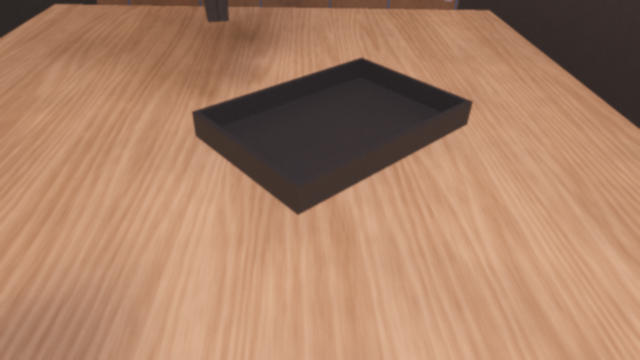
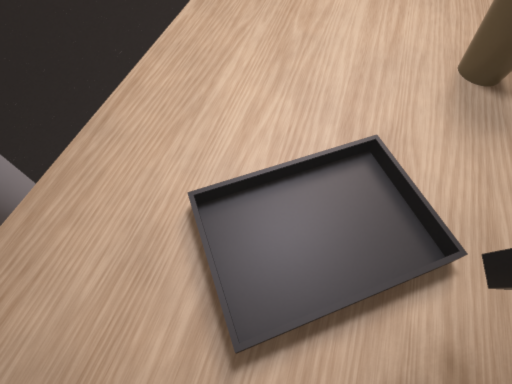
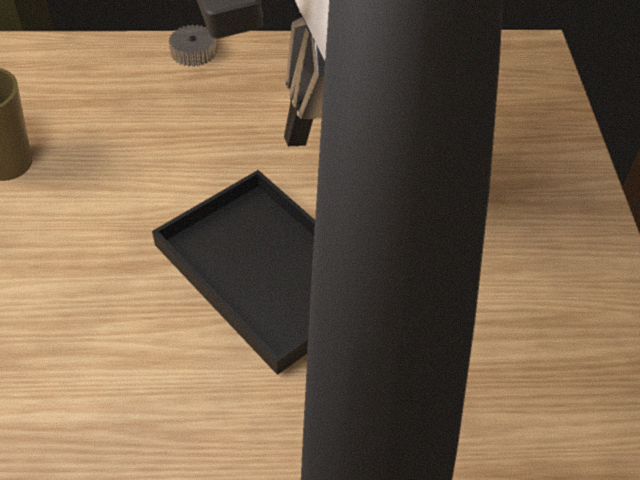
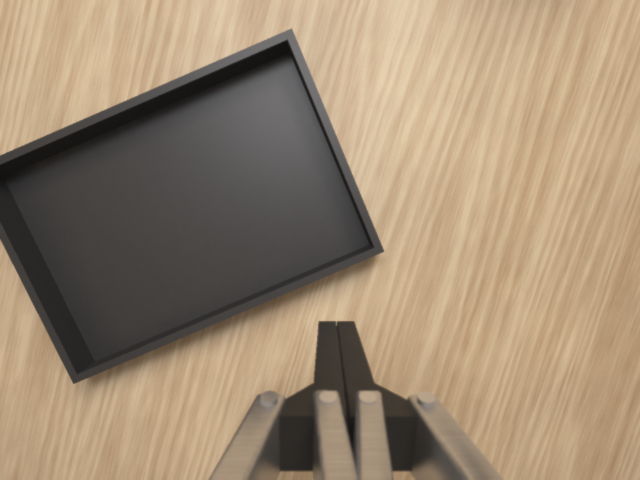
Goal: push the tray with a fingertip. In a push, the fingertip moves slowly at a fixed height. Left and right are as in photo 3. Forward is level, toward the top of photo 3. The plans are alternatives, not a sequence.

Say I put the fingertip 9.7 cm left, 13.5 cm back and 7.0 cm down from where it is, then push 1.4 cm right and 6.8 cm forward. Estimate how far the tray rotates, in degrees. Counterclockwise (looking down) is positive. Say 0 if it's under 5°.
-23

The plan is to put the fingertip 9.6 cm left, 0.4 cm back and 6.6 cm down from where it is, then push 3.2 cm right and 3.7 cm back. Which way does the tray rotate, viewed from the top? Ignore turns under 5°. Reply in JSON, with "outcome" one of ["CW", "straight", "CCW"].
{"outcome": "straight"}

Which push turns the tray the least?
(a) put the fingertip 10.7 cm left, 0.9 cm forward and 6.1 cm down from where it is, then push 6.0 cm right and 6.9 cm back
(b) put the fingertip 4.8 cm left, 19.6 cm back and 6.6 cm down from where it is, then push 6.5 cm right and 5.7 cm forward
(a)

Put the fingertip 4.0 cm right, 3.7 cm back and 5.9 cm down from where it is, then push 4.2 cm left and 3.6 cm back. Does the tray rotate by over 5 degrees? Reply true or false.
false

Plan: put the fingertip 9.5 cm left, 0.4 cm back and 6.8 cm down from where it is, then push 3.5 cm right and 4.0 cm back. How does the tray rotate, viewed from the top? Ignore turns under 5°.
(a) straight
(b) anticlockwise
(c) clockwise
a

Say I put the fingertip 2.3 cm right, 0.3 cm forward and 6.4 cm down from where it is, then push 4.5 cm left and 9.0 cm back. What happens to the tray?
It slides along with almost no turn.

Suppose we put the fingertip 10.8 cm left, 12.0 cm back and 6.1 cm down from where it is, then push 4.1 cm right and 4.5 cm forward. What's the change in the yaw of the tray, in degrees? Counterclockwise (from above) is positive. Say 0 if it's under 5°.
-20

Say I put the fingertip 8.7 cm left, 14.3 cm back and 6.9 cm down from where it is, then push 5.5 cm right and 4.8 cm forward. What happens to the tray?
It slides along with almost no turn.
